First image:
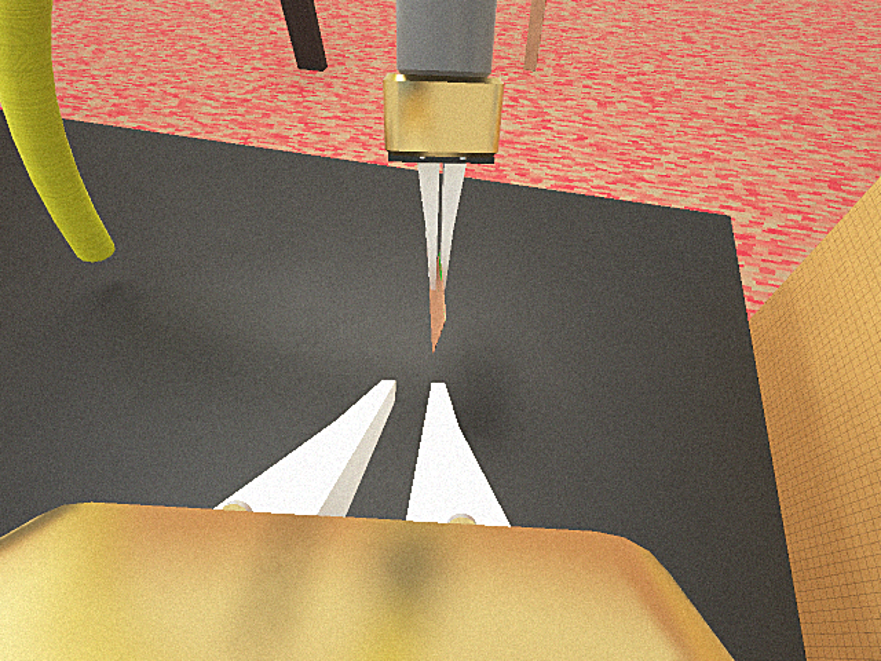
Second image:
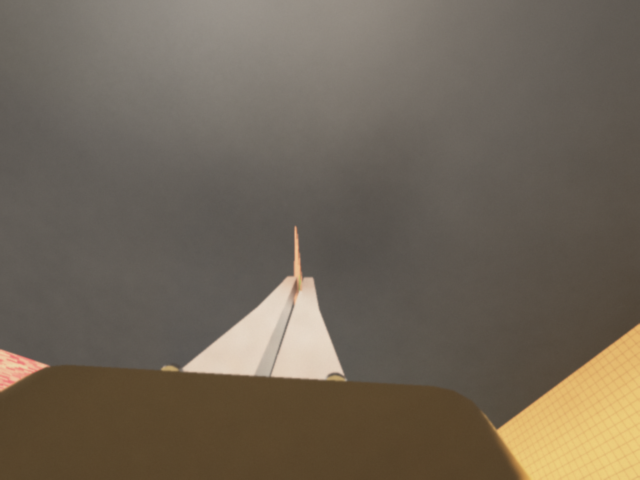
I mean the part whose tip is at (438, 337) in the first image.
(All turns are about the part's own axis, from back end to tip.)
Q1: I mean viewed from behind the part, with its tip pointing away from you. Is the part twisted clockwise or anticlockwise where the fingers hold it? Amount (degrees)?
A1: anticlockwise, 9°
